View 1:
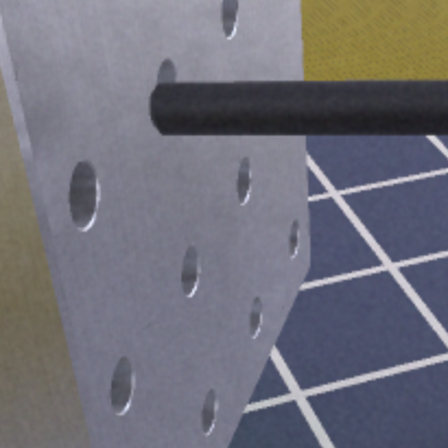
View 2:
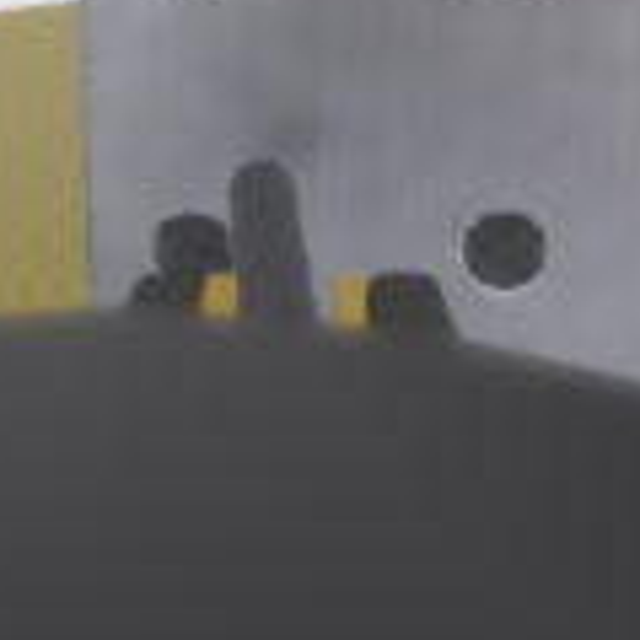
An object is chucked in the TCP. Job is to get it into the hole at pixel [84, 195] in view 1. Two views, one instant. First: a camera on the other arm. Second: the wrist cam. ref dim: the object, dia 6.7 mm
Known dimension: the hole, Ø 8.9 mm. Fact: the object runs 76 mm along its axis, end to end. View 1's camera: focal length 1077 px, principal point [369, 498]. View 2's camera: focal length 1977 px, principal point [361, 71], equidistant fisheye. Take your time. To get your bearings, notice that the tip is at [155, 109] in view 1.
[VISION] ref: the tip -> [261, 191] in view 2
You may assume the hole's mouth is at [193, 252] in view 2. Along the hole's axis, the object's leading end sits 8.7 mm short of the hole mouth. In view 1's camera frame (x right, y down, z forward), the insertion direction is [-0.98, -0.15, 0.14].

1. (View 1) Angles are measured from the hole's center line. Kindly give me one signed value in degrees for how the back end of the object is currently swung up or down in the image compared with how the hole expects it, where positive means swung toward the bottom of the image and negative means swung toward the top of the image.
-6°
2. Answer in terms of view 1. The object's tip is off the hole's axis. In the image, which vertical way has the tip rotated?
Down
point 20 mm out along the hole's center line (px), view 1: [226, 212]
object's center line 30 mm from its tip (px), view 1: [378, 108]
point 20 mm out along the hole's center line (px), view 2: [177, 319]
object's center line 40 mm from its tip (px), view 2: [273, 299]
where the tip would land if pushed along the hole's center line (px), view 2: [265, 167]
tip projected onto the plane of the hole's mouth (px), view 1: [94, 102]
